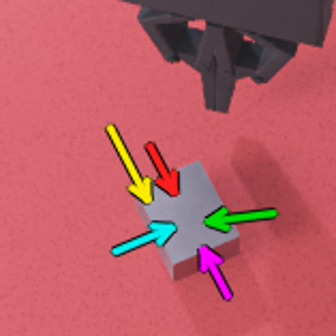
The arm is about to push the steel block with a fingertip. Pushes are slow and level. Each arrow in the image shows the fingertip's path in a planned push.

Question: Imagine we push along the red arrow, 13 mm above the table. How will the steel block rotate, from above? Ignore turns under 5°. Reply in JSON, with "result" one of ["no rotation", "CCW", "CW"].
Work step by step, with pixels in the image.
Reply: The push goes from (149, 145) to (174, 192).
In the image, it goes mostly down.
The center of mass is at (186, 220).
The push's line passes through the center of mass.
Pushing down, through the center of mass, slides it with almost no turn.
Answer: {"result": "no rotation"}
